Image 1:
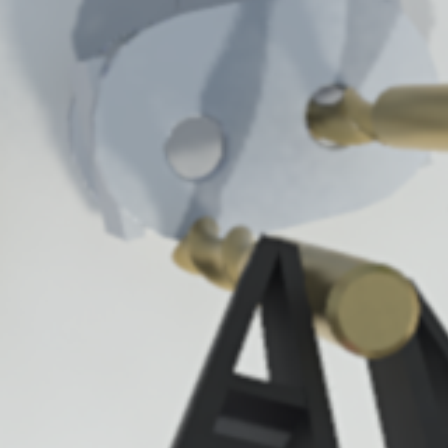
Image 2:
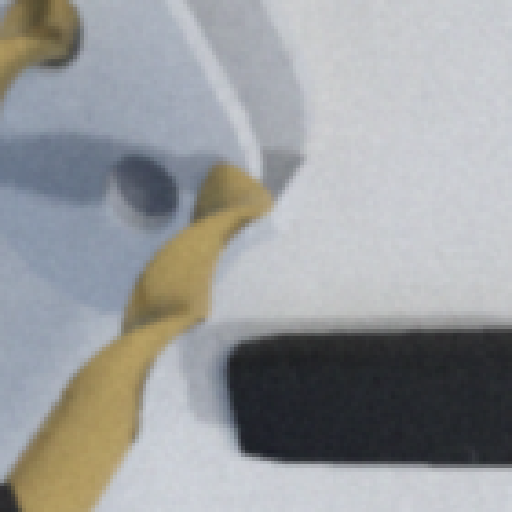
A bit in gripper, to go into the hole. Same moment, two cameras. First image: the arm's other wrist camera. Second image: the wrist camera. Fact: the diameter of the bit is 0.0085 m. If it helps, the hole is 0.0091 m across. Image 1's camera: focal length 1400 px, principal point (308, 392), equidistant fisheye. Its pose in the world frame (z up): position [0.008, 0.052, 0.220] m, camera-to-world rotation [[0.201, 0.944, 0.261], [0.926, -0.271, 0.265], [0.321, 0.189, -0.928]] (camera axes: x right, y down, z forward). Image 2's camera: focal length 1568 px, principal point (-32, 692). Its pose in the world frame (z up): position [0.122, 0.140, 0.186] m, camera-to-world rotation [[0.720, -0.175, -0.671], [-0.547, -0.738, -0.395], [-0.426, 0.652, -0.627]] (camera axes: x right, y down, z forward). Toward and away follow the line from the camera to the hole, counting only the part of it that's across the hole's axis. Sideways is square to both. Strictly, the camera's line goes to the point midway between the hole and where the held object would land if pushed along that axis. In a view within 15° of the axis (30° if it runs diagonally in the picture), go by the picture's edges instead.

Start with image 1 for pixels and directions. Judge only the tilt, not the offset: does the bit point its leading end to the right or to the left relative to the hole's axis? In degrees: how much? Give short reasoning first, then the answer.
Leading end at (195, 243)
50 mm back along its center line: (284, 276)
If it were straight, that would be at (307, 283)
The difference has a component of 23.1 px to the left
At about 8.72 px/mm, that's 23.1 / 8.72 = 2.6 mm
Its tail end leans asin(2.6 / 50) = 3° that way, so its leading end points to the right
Answer: right, 3 degrees
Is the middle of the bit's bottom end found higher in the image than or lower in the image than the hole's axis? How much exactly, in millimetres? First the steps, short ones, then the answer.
Leading end at (195, 243), hole at (198, 148)
Gap along the axis ≈ 2.0 mm
Pushed straight in, it lands at (192, 242)
Its miss has a component of 93.9 px toward the bottom of the picture
Scale that way ≈ 6.91 px/mm
Offset = 93.9 / 6.91 = 13.6 mm
Answer: lower, 13.6 mm
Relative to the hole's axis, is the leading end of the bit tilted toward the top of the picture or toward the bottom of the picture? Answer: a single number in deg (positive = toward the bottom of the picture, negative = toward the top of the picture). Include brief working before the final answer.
Leading end at (195, 243)
50 mm back along its center line: (284, 276)
If it were straight, that would be at (307, 283)
The difference has a component of 7.8 px toward the top of the picture
At about 9.1 px/mm, that's 7.8 / 9.1 = 0.9 mm
Its tail end leans asin(0.9 / 50) = 1° that way, so its leading end points toward the bottom of the picture
Answer: 1
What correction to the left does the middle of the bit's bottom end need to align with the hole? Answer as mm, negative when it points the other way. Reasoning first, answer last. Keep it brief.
Leading end at (195, 243), hole at (198, 148)
Gap along the axis ≈ 2.0 mm
Pushed straight in, it lands at (192, 242)
Its miss has a component of 6.8 px to the left
Scale that way ≈ 6.73 px/mm
Offset = 6.8 / 6.73 = 1.0 mm
Answer: -1.0
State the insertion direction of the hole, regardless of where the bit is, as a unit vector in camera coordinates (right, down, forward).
[-0.32, -0.19, 0.93]
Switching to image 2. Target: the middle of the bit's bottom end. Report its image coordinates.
(243, 187)
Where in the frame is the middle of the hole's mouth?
(139, 195)
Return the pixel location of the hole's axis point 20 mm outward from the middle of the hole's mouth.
(73, 278)
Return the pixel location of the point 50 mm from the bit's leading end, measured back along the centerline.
(72, 458)
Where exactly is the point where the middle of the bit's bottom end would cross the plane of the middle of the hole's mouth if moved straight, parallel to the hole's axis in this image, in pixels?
(248, 180)
